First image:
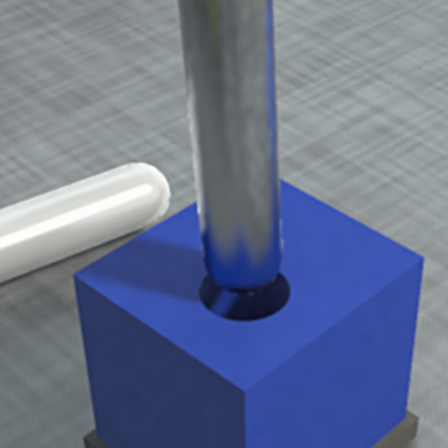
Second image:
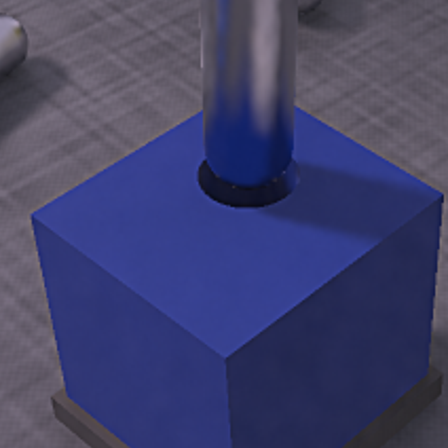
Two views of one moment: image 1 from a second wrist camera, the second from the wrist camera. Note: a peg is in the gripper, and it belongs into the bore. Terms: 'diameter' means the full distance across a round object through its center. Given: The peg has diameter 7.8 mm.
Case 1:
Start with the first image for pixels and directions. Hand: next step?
Tilt the peg's top 2 degrees right, pivoting on its tip. Shift the peg 1 mm toward the camera. Then guide it straight in.
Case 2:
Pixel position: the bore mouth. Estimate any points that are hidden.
[244, 290]
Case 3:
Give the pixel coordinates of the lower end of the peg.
[244, 284]
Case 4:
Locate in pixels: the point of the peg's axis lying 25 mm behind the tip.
[229, 59]
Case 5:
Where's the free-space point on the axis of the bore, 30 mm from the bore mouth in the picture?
[239, 11]
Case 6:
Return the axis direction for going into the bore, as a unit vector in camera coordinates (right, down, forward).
[-0.03, 0.74, 0.67]
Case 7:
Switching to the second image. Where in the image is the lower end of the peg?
[248, 178]
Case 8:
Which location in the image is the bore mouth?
[248, 174]
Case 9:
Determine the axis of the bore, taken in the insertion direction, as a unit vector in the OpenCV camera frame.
[-0.03, 0.71, 0.70]
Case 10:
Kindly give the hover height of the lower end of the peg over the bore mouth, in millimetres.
0 mm
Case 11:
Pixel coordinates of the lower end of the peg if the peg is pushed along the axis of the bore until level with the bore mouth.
[248, 179]
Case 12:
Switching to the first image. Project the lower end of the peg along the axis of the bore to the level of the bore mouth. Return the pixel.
[244, 286]
